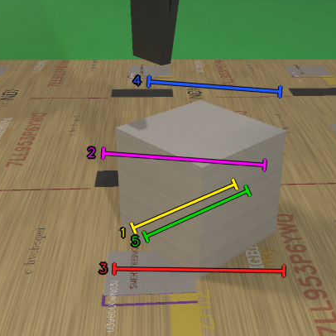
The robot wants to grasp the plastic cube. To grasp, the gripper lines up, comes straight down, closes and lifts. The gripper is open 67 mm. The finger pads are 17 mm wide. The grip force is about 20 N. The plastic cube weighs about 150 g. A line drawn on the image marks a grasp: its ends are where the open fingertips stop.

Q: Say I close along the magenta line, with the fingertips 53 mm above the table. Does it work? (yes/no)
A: no
